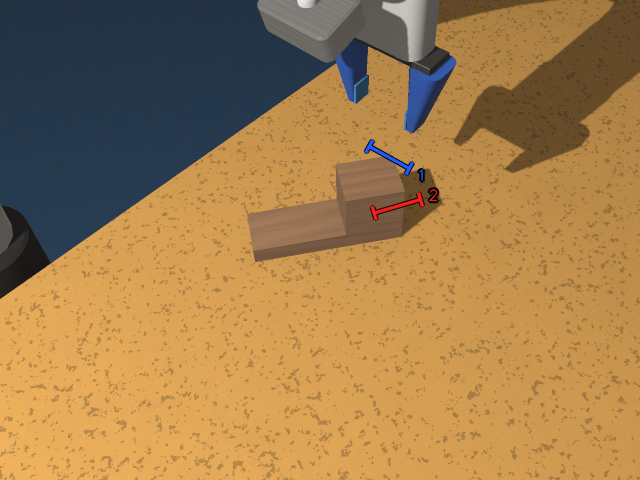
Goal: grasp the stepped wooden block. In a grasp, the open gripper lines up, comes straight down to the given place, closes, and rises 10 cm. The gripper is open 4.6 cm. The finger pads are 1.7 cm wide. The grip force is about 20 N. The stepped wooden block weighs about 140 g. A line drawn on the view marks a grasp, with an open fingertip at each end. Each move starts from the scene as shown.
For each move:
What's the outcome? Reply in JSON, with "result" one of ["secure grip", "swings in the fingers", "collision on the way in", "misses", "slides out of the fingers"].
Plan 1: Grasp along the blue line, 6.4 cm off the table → {"result": "slides out of the fingers"}
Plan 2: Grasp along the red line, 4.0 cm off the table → {"result": "collision on the way in"}
